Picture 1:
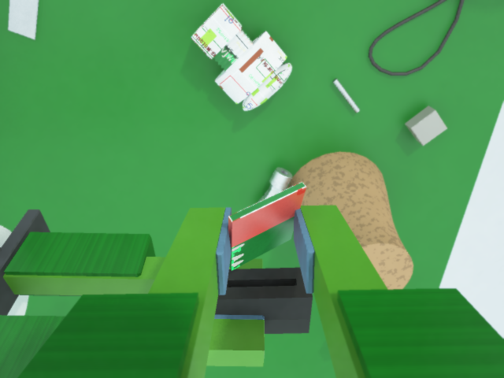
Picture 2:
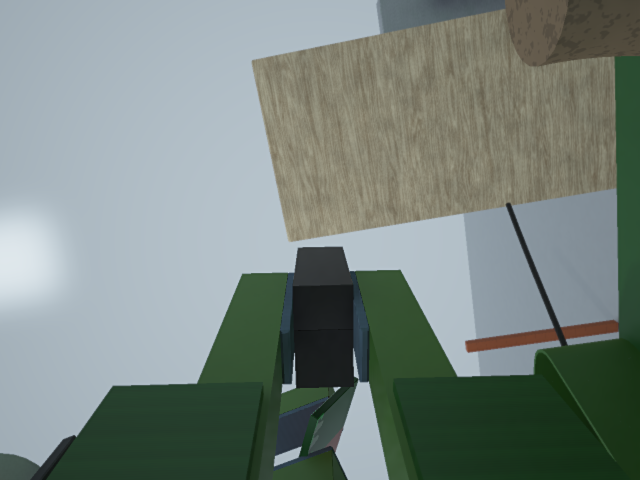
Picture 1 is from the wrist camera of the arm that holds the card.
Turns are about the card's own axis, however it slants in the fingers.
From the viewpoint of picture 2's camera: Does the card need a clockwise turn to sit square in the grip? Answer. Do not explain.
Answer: no

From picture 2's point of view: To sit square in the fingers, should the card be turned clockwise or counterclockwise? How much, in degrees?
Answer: counterclockwise, 30°

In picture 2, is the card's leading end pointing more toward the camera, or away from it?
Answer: toward

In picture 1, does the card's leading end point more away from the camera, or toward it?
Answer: away
